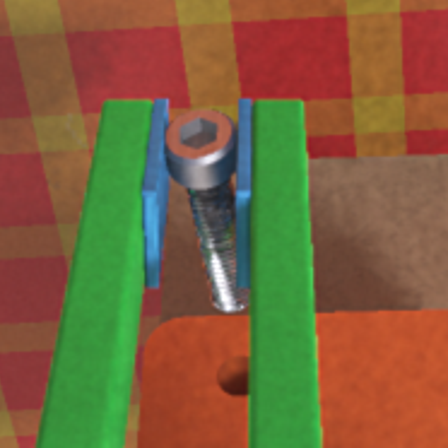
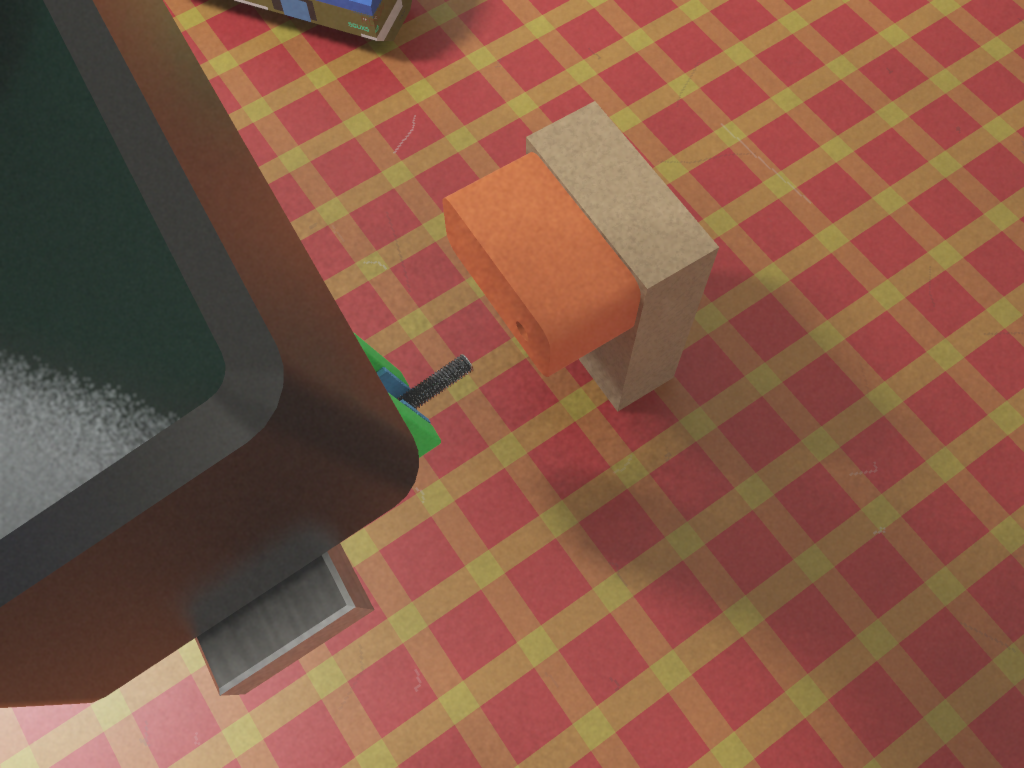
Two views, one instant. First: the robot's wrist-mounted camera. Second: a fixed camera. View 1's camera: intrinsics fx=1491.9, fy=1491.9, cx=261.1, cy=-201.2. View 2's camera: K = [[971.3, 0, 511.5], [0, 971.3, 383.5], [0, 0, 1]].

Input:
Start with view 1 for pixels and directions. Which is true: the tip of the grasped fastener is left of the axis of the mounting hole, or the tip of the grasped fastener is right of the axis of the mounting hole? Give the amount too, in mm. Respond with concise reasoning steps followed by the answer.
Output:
Tip at (232, 294), mounting hole at (240, 375)
Gap along the axis ≈ 15.1 mm
Pushed straight in, it lands at (240, 377)
Its miss has a component of 0.2 px left
Scale that way ≈ 8.56 px/mm
Offset = 0.2 / 8.56 = 0.0 mm
Answer: 0.0 mm

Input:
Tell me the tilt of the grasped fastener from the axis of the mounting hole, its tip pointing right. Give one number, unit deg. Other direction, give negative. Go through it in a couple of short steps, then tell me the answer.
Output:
Tip at (232, 294)
20 mm back along its center line: (206, 170)
If it were straight, that would be at (222, 170)
The difference has a component of 16.0 px left
At about 9.65 px/mm, that's 16.0 / 9.65 = 1.7 mm
Its rear end leans asin(1.7 / 20) = 5° that way, so its tip points right
Answer: 5

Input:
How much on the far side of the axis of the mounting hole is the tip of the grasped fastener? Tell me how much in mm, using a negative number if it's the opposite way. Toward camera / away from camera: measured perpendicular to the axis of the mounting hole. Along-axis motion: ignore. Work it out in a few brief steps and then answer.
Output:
View 1: tip at (232, 294), mounting hole at (240, 375)
View 2: tip at (467, 362), mounting hole at (522, 331)
Let g be the gap along the axis, d the offset away from view 1's camera, and s the offset to the right in view 1
s ≈ 0.0 mm
In view 1 it looks 8.5 mm out along the axis: 0.57 g + 0.82 d = 8.5
In view 2 it looks 14.6 mm out along the axis: 0.97 g + 0.22 d + 0.12 s = 14.6
Solving: g = 15.1 mm, d = -0.1 mm
Answer: -0.1
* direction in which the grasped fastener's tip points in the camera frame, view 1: [0.13, 0.82, 0.55]
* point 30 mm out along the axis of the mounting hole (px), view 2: (412, 394)
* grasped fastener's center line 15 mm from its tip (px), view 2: (414, 398)
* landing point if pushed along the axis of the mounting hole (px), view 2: (522, 330)

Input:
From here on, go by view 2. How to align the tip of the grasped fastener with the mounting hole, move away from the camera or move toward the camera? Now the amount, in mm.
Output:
away, 0.2 mm
